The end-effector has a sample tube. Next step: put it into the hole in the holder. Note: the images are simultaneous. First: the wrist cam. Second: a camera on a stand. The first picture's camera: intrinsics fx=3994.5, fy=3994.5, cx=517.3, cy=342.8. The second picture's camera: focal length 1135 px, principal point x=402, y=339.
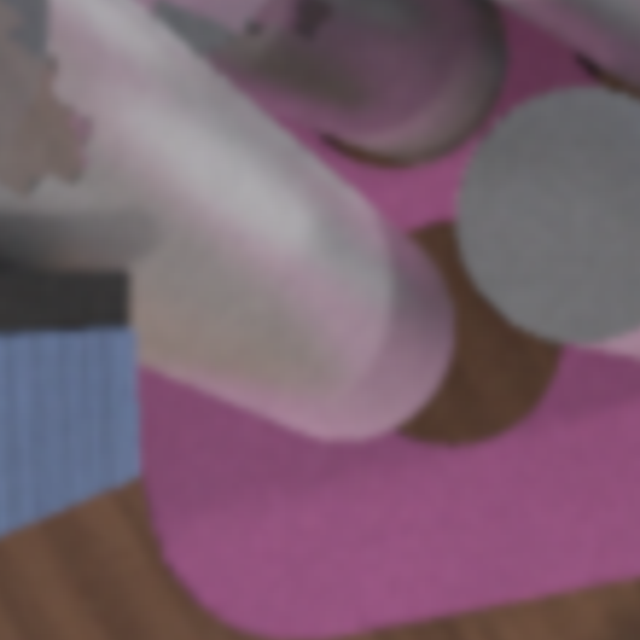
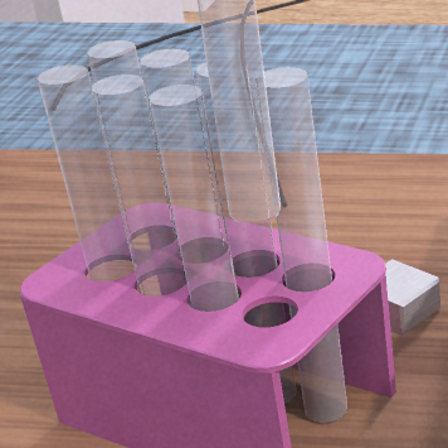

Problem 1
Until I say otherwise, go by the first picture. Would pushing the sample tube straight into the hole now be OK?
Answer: Not yet. Swing the sample tube's rear end 4° to the left and 3° toward the bottom of the picture, pivoting on its tip. Move the sample tube 1 mm toward the top of the picture. Then guide it straight in.
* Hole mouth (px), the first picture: x=451, y=332
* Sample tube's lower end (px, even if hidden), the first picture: x=346, y=330
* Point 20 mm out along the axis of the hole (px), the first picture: x=386, y=320
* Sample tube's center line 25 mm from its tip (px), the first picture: x=273, y=285
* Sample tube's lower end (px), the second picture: x=255, y=214
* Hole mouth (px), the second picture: x=270, y=311
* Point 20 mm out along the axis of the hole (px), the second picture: x=259, y=245
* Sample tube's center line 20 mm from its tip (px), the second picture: x=245, y=136
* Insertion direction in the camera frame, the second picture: [0.07, 0.82, 0.57]
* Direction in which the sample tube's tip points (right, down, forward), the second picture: [0.06, 0.87, 0.50]
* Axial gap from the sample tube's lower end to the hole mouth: 29 mm
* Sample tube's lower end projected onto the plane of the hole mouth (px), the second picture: x=271, y=313
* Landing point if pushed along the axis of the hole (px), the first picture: x=446, y=347
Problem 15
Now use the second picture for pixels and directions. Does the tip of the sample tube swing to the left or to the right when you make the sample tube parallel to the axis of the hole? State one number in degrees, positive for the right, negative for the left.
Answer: 1
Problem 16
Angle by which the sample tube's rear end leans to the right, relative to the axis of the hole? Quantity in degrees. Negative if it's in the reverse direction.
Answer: 1
